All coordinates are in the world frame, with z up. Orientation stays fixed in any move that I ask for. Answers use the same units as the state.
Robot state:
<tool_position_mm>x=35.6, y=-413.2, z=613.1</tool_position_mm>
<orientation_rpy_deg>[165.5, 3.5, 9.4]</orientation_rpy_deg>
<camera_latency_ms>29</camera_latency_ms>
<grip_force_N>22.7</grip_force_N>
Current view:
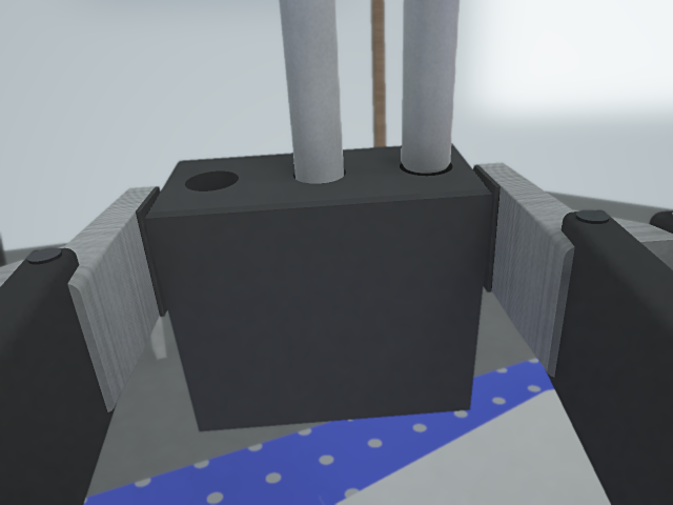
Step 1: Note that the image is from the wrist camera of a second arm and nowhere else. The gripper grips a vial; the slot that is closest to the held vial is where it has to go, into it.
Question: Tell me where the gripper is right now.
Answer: x=35.6, y=-413.2, z=613.1
